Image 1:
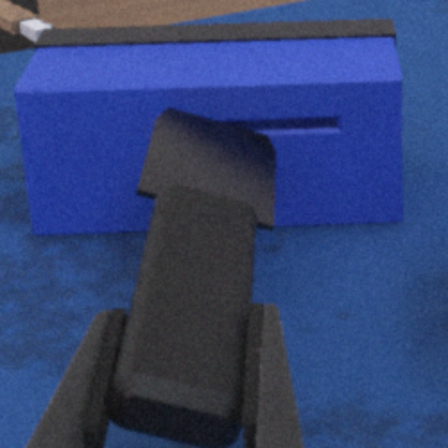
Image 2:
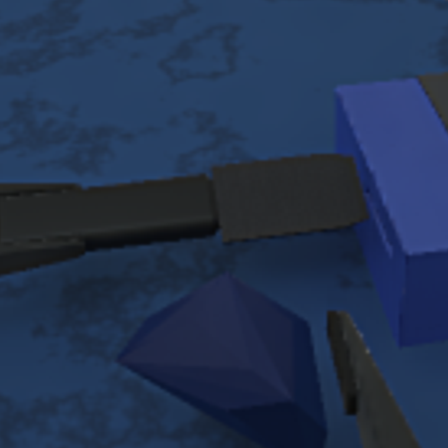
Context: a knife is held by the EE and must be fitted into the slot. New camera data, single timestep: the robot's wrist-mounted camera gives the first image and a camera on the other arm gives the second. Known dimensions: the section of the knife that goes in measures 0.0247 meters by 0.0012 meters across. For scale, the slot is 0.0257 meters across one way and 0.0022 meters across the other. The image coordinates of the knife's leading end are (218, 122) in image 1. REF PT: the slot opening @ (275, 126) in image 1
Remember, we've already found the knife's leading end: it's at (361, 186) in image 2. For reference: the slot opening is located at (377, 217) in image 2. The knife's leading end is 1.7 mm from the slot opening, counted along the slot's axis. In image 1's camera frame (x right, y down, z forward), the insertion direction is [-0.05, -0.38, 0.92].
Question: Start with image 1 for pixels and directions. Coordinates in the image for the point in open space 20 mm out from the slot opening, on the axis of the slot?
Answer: (274, 166)
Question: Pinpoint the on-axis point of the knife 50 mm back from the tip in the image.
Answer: (201, 235)
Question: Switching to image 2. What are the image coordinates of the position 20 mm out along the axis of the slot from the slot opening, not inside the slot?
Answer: (304, 227)
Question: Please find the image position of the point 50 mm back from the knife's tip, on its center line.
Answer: (181, 208)
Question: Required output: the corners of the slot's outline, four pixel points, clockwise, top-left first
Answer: (365, 186), (389, 245), (389, 252), (365, 192)
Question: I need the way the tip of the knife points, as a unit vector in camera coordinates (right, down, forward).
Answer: [0.99, -0.12, 0.09]
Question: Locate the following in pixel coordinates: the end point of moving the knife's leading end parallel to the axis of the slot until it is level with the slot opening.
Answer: (367, 186)
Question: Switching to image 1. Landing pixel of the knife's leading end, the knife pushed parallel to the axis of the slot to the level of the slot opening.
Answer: (218, 119)
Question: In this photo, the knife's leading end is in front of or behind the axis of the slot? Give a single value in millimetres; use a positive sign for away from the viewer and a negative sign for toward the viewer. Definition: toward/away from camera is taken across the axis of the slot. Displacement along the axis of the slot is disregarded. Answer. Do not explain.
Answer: -0.5
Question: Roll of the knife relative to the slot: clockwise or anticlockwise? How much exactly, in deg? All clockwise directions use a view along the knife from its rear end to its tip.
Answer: clockwise, 19°
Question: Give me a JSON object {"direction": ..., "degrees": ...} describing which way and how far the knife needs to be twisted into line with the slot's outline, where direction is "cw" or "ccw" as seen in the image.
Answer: {"direction": "ccw", "degrees": 19}
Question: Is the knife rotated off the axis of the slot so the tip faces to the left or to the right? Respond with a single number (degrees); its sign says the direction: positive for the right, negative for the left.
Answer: 0
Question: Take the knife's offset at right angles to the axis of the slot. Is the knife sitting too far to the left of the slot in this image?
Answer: Yes
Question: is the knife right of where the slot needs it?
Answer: no
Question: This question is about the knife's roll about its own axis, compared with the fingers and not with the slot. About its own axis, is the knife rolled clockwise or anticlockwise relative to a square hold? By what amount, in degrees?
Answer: clockwise, 19°
